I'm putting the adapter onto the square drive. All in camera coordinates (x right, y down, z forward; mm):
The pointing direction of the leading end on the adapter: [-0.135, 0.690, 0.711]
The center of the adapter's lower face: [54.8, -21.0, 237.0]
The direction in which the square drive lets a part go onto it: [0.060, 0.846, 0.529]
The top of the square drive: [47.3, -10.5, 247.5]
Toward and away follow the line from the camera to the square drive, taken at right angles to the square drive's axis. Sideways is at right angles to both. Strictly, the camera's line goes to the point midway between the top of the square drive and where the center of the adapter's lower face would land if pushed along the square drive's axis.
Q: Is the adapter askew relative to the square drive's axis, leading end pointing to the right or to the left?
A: left

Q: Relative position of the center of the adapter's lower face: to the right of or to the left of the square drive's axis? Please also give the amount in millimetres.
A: right, 8.9 mm

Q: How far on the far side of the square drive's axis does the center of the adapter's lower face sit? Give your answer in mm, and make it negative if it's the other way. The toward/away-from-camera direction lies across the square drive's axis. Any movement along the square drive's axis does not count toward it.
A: -1.6

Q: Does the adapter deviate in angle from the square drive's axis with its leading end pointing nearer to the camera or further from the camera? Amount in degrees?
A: further, 11°
